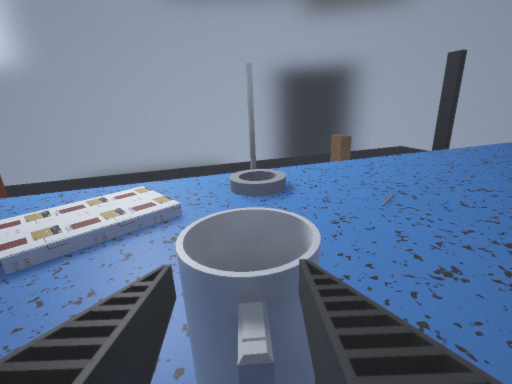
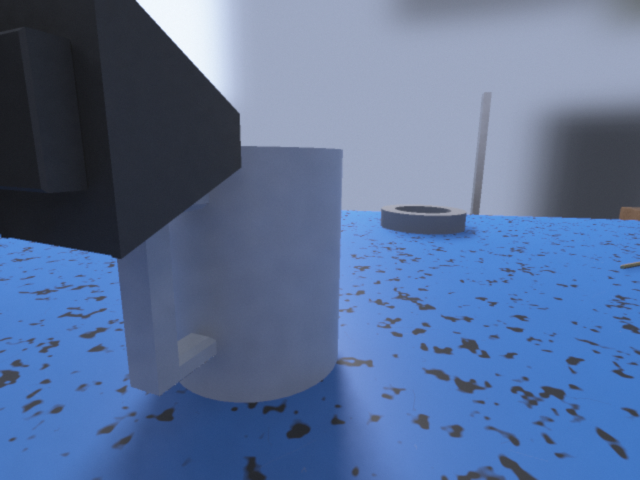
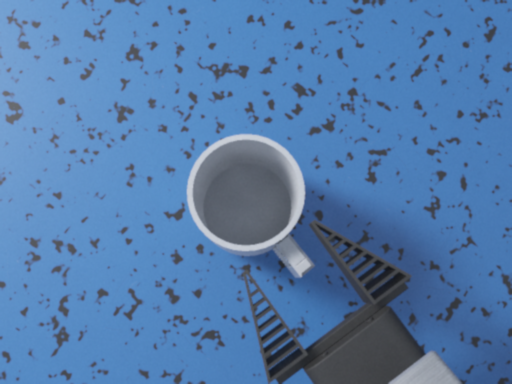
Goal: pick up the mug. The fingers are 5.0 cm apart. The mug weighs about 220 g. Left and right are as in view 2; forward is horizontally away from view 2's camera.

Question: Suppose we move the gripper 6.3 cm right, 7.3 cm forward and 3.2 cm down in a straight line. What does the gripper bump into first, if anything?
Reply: The mug
